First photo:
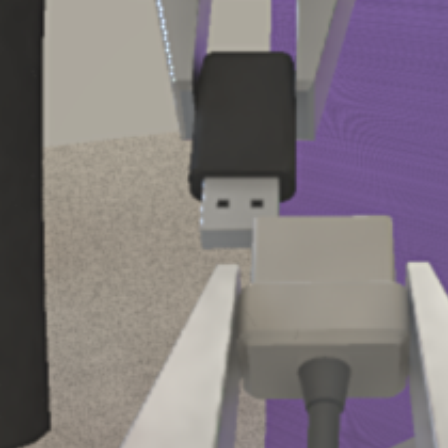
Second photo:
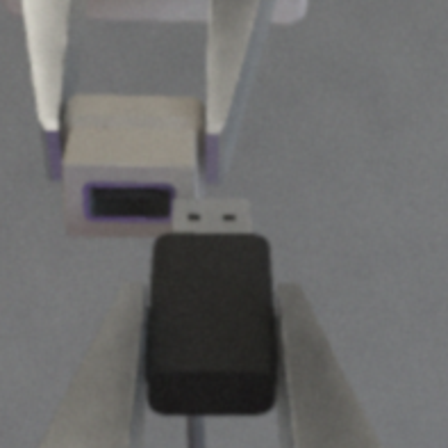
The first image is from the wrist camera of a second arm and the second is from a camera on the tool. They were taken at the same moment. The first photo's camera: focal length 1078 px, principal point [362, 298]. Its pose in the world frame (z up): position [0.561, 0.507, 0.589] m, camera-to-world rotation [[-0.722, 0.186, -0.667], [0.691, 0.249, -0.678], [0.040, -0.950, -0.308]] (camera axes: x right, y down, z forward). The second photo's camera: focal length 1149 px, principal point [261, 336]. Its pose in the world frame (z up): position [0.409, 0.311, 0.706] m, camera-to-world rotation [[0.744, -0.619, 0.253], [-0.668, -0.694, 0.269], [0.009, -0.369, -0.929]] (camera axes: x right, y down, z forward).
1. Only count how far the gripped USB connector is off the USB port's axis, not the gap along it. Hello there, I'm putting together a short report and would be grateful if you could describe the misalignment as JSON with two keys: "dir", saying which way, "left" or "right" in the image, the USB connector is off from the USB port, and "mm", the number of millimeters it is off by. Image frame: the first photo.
{"dir": "left", "mm": 13}
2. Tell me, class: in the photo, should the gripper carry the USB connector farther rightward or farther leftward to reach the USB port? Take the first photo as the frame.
It should carry it farther rightward.
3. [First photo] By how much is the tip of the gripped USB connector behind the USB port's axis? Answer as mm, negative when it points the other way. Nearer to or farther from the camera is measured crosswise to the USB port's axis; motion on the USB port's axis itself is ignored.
1
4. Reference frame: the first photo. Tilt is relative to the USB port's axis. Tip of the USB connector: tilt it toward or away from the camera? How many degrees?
Away, 3.1°
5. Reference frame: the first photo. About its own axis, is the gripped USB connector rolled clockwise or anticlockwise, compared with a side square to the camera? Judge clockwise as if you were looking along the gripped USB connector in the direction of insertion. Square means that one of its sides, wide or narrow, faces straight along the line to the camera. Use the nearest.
clockwise
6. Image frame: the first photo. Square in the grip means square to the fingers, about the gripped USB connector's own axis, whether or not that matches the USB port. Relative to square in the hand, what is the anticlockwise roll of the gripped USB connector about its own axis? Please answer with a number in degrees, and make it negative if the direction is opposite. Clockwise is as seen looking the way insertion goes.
0.0
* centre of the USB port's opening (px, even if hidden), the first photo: [322, 243]
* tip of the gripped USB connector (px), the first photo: [239, 239]
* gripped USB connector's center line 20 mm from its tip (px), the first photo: [244, 154]
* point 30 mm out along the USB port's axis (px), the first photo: [321, 112]
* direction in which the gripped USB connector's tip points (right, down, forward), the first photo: [0.04, 0.75, -0.66]
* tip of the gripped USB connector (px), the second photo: [211, 210]
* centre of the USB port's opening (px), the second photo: [129, 202]
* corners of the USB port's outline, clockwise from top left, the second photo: [87, 186], [170, 188], [170, 217], [89, 216]
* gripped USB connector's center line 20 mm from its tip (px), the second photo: [211, 284]
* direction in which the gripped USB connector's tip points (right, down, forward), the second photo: [-0.03, -0.62, 0.79]
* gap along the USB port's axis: 1 mm
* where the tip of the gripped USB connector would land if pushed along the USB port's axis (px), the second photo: [211, 206]
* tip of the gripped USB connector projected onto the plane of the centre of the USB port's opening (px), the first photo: [239, 246]
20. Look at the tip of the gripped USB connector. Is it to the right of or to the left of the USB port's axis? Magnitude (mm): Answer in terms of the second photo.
right, 13 mm
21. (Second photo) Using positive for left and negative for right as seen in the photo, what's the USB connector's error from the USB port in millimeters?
-13 mm
